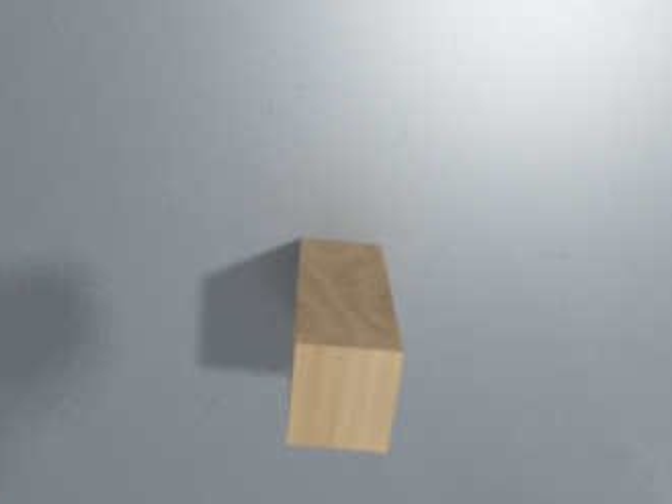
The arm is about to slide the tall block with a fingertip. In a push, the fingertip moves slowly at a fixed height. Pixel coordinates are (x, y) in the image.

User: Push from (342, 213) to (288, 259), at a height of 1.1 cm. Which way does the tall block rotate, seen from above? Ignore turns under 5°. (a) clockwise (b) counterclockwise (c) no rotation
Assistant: b
